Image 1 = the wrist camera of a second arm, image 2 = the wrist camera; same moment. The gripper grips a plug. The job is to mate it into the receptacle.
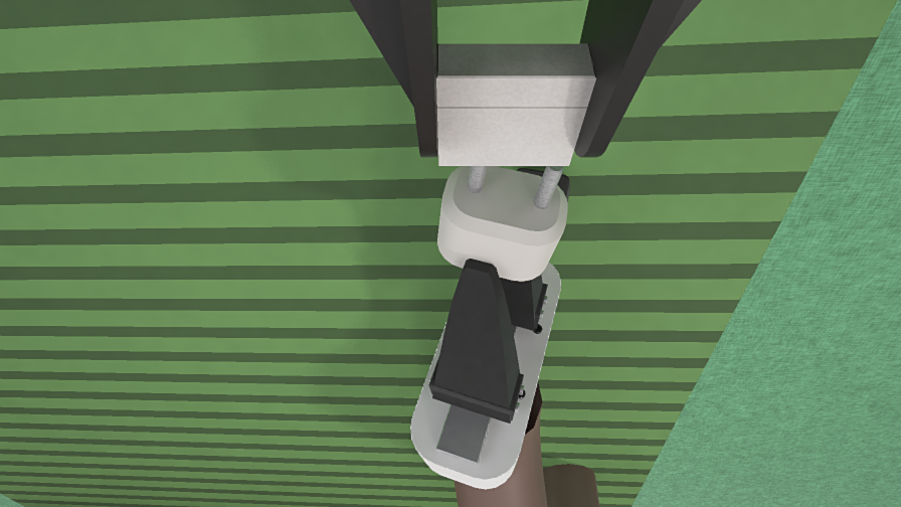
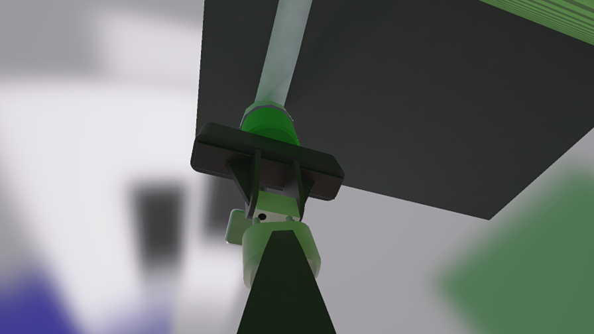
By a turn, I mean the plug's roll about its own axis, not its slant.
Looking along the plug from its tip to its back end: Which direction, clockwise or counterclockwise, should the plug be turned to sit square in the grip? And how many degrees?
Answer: Clockwise, 6°
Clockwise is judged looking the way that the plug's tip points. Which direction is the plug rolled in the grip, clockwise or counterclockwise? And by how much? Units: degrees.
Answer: Clockwise, 6°
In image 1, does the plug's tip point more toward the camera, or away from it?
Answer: Toward
